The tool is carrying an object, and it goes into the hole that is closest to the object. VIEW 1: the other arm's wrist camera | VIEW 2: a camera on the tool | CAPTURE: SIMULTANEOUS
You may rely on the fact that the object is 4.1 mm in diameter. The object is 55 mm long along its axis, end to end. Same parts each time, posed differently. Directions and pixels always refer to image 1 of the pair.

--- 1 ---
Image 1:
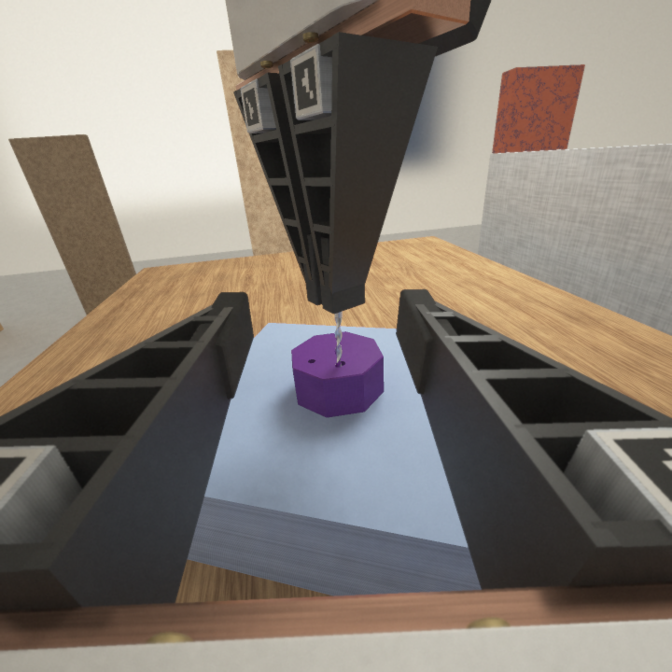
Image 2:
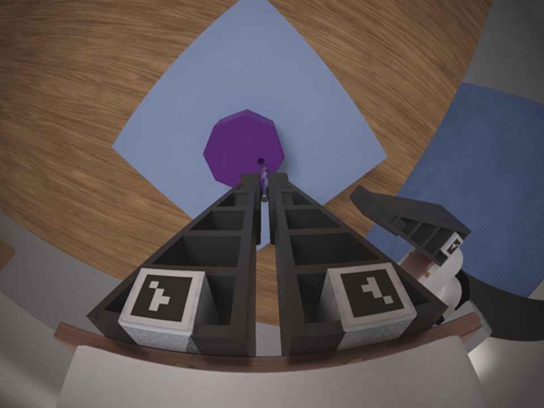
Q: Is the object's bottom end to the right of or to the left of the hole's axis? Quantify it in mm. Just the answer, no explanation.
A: 2 mm left
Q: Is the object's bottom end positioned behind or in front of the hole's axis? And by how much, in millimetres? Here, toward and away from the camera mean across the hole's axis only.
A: 3 mm in front
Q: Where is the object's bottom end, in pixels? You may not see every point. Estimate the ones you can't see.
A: [338, 366]

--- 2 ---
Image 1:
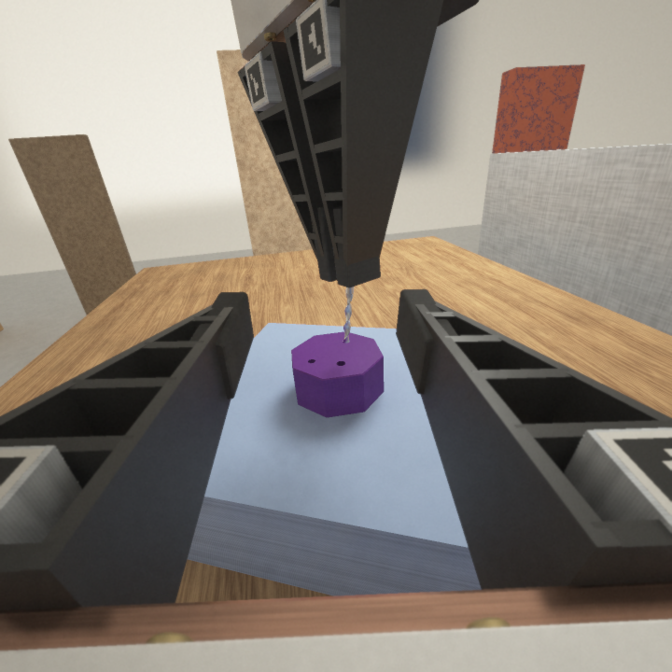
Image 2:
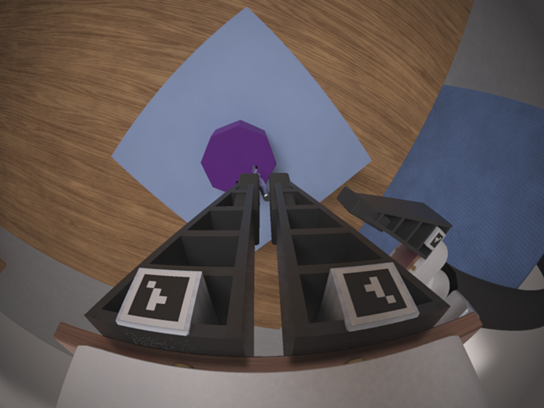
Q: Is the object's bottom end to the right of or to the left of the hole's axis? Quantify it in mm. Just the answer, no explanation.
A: 4 mm right
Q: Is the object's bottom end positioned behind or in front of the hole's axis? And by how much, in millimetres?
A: 4 mm behind
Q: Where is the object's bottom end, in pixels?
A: [346, 342]

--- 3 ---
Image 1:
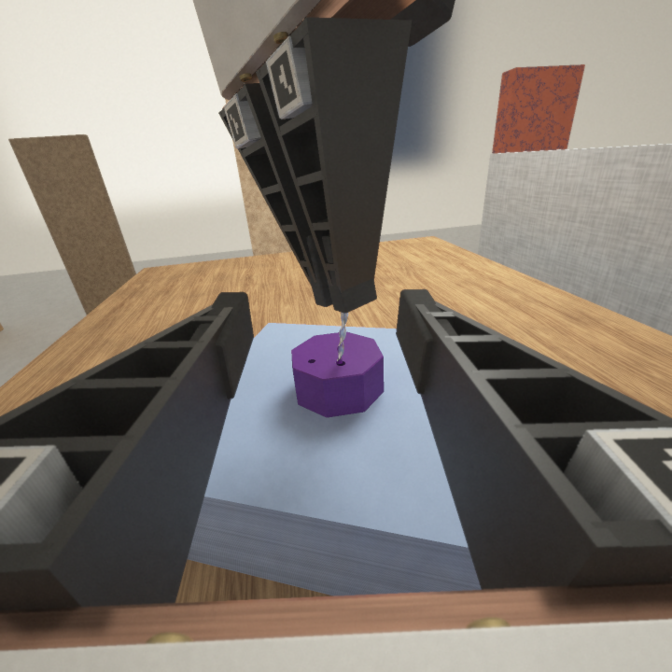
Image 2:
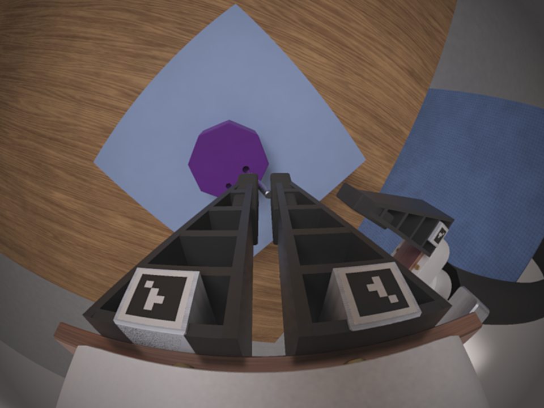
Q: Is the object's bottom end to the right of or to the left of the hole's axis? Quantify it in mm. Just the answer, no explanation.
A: 1 mm left
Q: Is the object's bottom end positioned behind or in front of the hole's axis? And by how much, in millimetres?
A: 2 mm in front
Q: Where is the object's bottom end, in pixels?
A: [339, 362]
